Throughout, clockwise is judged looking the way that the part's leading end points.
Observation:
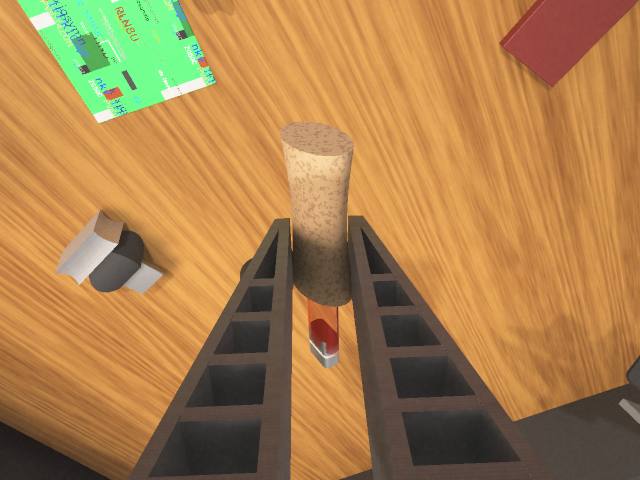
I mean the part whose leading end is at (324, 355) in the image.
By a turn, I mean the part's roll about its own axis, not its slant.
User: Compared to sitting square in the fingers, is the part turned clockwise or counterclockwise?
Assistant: Counterclockwise
